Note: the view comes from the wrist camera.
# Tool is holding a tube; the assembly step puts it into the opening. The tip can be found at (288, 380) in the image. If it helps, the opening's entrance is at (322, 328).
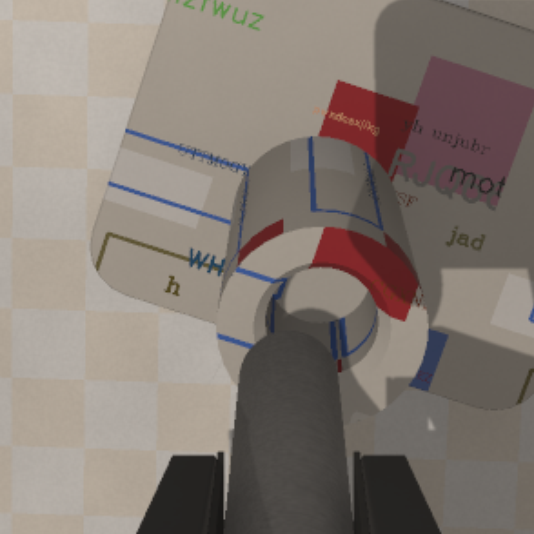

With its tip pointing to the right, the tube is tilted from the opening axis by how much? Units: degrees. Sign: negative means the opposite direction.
0

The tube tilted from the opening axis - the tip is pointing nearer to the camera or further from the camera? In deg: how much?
5° further

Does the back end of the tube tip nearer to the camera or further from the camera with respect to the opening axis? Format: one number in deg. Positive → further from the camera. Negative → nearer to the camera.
-5

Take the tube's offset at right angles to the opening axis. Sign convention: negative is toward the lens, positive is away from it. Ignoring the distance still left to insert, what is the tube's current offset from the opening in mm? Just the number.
6.9

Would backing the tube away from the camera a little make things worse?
Yes

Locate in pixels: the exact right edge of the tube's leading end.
(338, 379)

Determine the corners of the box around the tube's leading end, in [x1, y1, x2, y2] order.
[239, 330, 338, 430]

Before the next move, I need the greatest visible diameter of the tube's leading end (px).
100

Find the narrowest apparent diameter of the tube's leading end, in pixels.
99

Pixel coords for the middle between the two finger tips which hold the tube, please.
(288, 504)

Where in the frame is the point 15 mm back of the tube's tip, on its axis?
(288, 445)

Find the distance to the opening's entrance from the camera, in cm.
14.8 cm

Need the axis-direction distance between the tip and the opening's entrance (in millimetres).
1.8

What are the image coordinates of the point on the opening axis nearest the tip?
(322, 335)

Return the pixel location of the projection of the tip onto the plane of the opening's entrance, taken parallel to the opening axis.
(288, 372)

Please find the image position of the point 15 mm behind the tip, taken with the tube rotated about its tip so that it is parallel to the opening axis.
(288, 455)
